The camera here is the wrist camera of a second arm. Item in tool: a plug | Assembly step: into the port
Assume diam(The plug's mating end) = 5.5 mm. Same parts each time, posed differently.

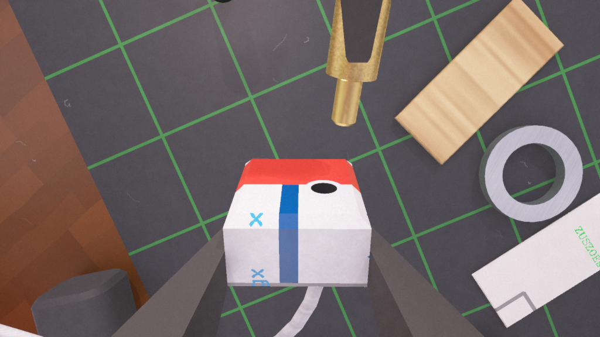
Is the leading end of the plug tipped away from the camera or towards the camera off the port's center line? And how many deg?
3 degrees away

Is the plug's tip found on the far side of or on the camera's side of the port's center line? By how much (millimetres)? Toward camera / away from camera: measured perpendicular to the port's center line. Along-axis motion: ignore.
5.9 mm to the far side

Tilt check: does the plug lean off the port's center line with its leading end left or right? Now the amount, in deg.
7 degrees left
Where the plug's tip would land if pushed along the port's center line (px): x=340, y=178
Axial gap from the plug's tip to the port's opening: 13.6 mm

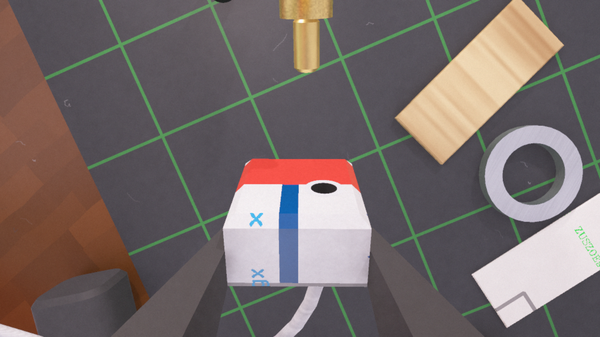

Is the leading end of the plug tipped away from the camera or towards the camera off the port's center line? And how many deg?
2 degrees away

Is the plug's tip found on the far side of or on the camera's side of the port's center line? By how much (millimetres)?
6.3 mm to the far side

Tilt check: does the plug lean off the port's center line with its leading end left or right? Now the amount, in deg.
1 degree right
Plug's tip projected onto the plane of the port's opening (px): x=306, y=176
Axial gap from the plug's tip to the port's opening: 25.2 mm
